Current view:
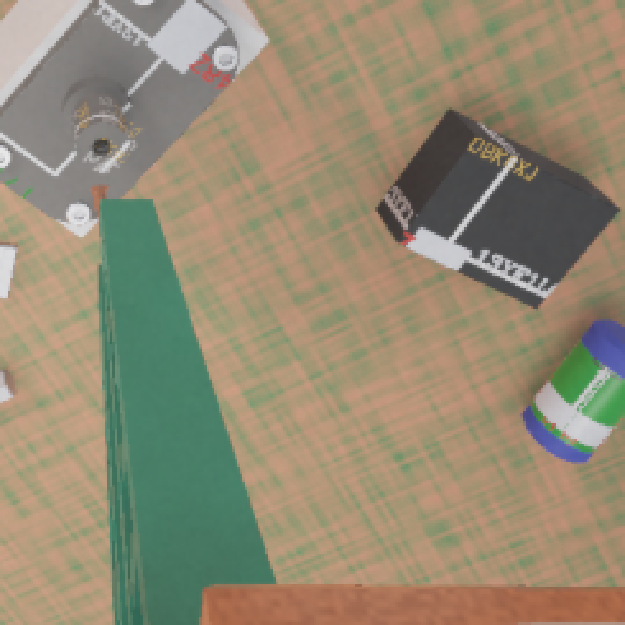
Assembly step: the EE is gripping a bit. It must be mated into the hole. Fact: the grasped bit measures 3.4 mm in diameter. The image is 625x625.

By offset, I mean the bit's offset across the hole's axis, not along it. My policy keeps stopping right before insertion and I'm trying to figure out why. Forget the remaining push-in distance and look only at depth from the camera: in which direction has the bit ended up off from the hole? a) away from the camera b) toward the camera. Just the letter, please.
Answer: a

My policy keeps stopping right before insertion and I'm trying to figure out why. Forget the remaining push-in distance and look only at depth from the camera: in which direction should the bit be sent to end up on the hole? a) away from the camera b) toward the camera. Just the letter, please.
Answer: b

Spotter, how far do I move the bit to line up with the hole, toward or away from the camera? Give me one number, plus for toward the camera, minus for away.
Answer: +1.2 mm

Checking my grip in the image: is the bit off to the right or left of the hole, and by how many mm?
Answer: Left, 1.5 mm
